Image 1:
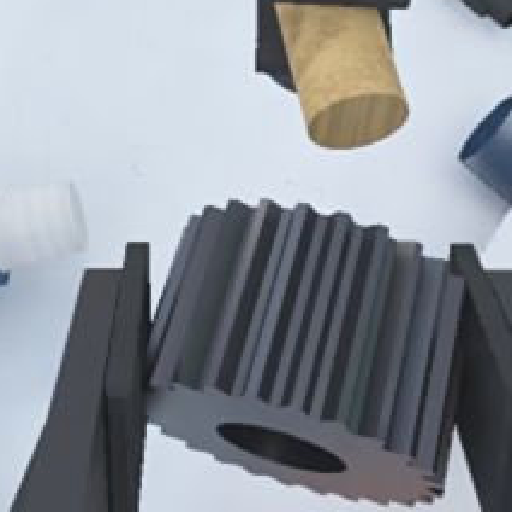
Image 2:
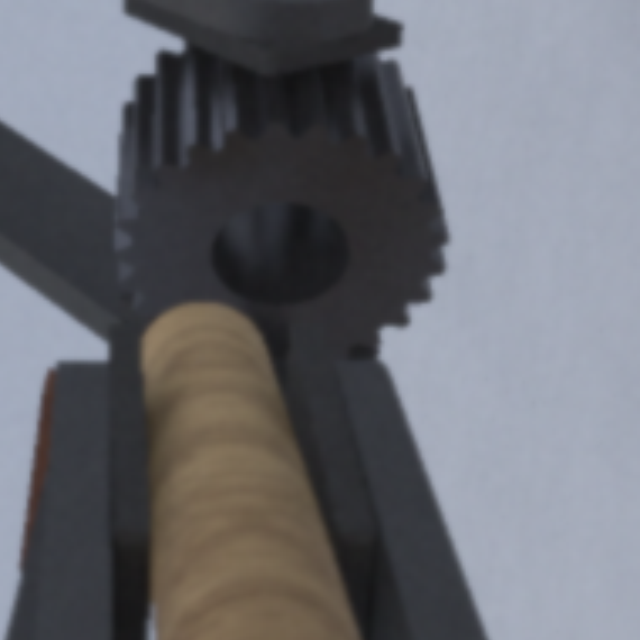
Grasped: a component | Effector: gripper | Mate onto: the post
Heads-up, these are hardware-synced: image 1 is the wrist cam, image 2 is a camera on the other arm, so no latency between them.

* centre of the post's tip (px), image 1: (358, 122)
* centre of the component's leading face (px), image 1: (324, 273)
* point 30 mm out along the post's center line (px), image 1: (445, 431)
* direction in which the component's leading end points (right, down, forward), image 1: [0.28, -0.80, 0.53]
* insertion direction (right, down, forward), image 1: [-0.16, -0.80, 0.58]
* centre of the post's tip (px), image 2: (202, 365)
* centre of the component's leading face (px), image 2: (280, 255)
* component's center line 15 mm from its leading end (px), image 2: (269, 148)
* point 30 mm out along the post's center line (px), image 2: (180, 254)
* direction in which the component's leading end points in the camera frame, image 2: [-0.04, 0.55, -0.83]
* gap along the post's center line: 11.9 mm
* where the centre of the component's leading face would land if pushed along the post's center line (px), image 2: (299, 299)
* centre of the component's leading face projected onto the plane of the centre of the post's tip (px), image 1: (299, 167)
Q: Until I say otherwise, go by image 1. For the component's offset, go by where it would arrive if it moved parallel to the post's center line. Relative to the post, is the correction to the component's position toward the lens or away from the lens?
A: Toward the lens
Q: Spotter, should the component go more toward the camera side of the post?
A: Yes
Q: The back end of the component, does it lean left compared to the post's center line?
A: yes
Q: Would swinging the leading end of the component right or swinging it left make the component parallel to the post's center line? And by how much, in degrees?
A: left, 26°
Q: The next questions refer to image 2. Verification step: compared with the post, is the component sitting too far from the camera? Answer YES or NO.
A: NO
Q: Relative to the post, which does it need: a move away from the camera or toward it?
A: away
